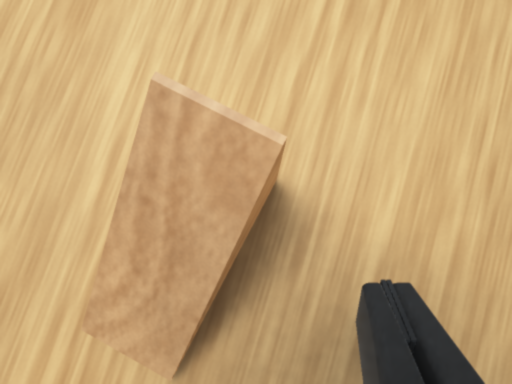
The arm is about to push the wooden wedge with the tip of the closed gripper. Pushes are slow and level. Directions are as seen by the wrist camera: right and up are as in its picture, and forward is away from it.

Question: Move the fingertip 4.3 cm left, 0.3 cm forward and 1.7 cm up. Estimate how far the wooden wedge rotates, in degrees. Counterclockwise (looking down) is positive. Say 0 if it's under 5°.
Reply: 0

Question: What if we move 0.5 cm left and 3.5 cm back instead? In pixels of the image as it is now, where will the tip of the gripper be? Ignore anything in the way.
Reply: (424, 364)

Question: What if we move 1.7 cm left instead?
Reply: (310, 300)

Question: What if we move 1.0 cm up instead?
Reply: (381, 261)

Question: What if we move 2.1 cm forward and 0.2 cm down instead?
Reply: (358, 286)
